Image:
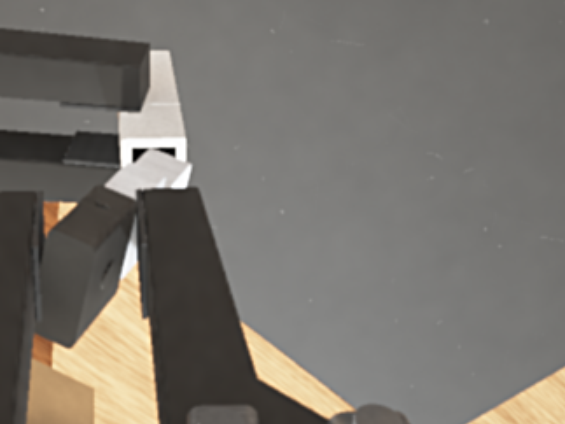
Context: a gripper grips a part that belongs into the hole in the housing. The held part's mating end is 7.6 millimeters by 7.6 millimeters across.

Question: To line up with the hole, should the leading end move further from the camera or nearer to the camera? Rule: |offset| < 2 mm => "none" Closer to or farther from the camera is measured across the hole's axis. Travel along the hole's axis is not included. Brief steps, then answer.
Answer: Leading end at (166, 174), hole at (154, 166)
Gap along the axis ≈ 8.9 mm
Pushed straight in, it lands at (163, 148)
Its miss has a component of 16.7 px nearer to the camera
Scale that way ≈ 4.89 px/mm
Offset = 16.7 / 4.89 = 3.4 mm
Answer: Further

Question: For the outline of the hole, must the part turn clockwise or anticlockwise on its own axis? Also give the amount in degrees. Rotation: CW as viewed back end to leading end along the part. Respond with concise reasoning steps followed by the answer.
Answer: Across its leading end, its midline runs from (146, 166) to (187, 182)
Matched to the hole, that would run from (146, 170) to (187, 178)
So it's rolled about 12° clockwise
Answer: Anticlockwise, 12°

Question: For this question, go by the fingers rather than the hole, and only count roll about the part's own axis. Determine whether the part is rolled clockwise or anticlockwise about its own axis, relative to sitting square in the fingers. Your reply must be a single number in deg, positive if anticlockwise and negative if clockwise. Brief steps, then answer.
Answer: Across its leading end, its midline runs from (146, 166) to (187, 182)
Square in the fingers, that would run from (146, 170) to (187, 177)
So it's rolled about 13° clockwise
Answer: -13

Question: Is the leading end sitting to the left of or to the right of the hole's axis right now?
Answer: Right

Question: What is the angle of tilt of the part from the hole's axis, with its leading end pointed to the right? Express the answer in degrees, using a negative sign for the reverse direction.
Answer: 24

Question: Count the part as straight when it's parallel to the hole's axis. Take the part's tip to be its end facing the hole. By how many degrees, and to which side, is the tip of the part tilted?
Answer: 24° to the right

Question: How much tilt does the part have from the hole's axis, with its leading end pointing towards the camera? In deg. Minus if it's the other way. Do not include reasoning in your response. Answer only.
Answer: -9

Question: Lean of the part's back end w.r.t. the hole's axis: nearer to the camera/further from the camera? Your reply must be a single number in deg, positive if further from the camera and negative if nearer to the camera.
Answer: -9
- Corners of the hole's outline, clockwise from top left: (131, 147), (176, 146), (176, 185), (131, 186)
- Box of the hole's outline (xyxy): [131, 146, 176, 186]
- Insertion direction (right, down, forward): [0.01, -0.40, 0.92]
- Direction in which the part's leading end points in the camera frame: [0.43, -0.29, 0.85]
